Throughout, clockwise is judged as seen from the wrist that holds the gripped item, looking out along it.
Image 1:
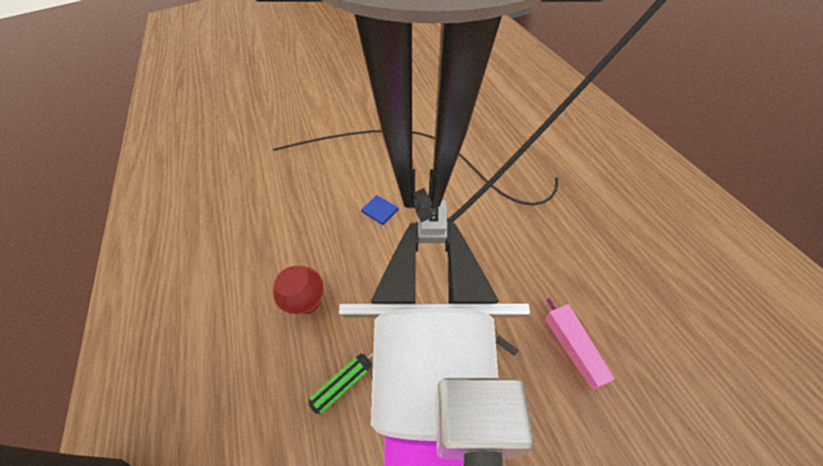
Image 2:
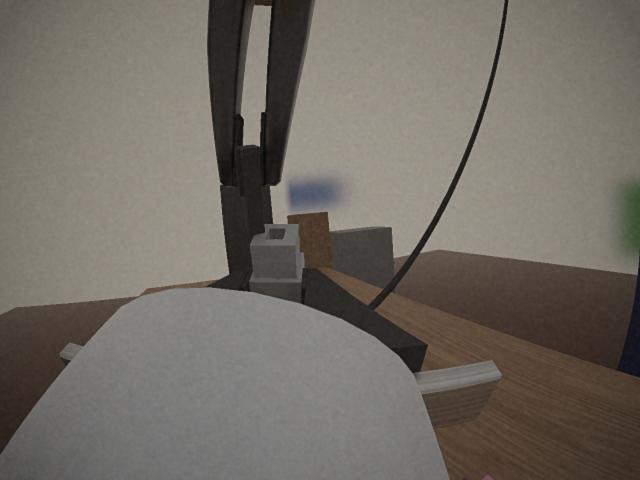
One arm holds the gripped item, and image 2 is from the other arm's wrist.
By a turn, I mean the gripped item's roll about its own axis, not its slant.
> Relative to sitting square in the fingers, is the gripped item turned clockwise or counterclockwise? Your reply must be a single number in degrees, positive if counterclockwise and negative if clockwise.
+26
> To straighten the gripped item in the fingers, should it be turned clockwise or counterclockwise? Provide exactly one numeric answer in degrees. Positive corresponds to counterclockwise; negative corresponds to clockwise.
-26
